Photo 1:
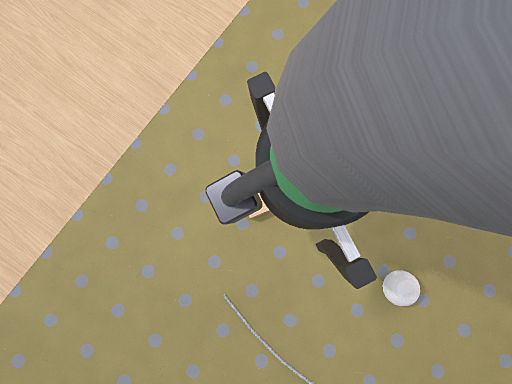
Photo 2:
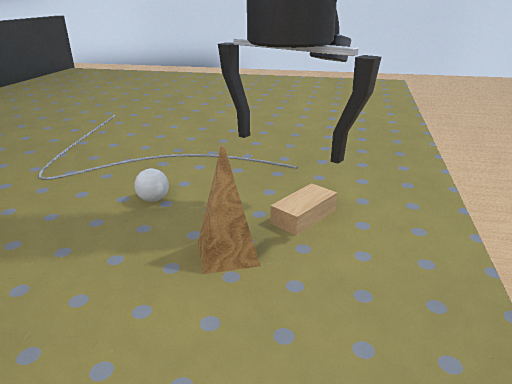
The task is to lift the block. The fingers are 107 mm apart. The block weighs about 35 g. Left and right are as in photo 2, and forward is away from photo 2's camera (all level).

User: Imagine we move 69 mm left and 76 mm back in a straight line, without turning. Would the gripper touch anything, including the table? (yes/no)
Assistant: no
